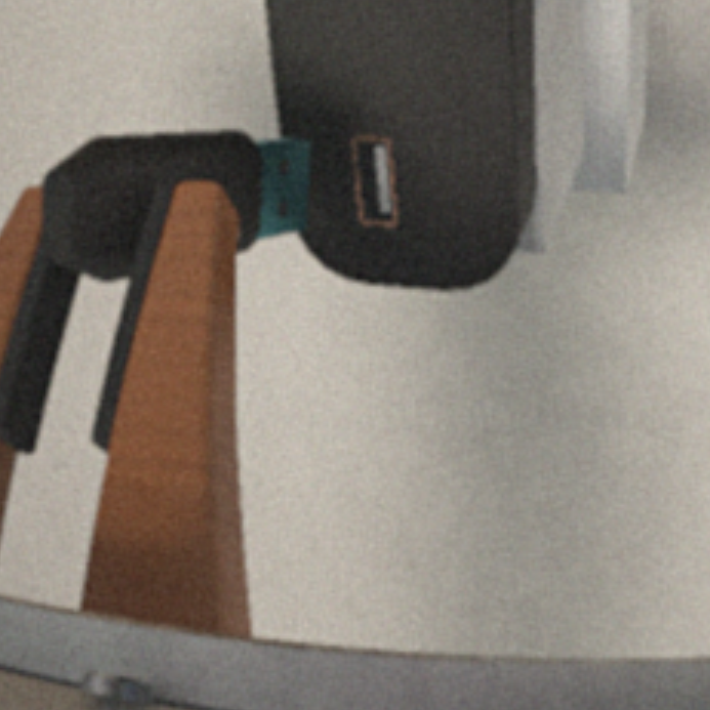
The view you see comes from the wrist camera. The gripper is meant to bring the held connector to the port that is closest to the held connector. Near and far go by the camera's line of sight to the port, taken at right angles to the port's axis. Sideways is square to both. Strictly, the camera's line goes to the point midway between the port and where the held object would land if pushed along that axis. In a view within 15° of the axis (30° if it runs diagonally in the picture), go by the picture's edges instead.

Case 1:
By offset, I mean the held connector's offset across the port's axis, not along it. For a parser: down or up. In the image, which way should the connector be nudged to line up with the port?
down
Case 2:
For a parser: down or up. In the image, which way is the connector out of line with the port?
up
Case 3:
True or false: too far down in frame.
False
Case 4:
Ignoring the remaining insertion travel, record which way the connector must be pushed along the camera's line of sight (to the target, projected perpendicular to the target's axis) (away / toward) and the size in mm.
Toward, 5.0 mm
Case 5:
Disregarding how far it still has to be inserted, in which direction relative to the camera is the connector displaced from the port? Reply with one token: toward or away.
away
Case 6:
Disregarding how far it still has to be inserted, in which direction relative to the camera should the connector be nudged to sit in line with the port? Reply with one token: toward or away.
toward
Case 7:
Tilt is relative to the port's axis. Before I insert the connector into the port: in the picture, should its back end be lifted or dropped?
Dropped
